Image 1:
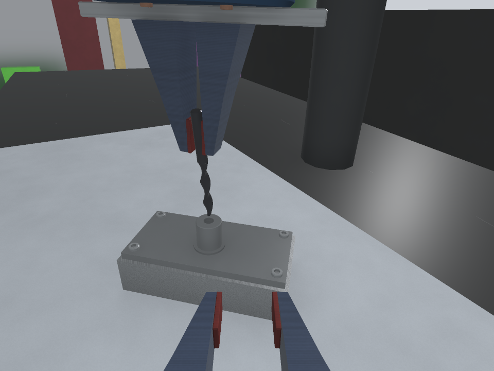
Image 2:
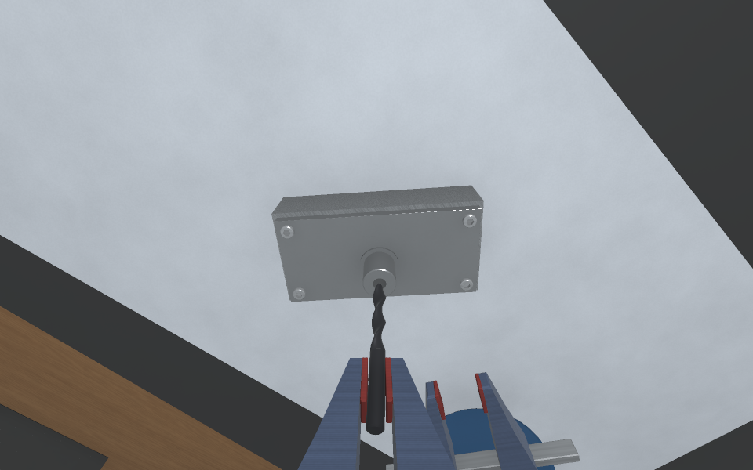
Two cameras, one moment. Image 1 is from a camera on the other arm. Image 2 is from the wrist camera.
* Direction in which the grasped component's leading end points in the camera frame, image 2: [0.03, -0.54, 0.84]

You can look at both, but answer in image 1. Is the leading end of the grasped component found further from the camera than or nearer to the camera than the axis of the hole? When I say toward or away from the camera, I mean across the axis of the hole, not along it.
Further

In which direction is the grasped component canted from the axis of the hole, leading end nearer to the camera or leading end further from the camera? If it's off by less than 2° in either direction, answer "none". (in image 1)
Further

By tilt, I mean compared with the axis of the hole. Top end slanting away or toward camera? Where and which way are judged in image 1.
toward
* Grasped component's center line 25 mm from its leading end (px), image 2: (378, 331)
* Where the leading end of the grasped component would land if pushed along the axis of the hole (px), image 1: (209, 219)
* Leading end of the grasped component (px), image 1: (209, 213)
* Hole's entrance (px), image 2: (379, 284)
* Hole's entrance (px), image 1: (208, 220)
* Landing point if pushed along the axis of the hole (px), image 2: (379, 282)

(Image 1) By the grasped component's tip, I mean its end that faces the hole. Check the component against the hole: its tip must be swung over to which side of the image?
Left
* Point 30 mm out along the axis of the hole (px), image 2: (380, 327)
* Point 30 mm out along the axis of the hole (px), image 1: (207, 175)
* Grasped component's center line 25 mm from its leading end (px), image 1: (204, 177)
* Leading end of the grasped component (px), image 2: (379, 288)

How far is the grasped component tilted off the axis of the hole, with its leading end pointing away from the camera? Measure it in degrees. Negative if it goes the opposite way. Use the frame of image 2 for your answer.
-7

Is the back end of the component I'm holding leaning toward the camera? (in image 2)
No.
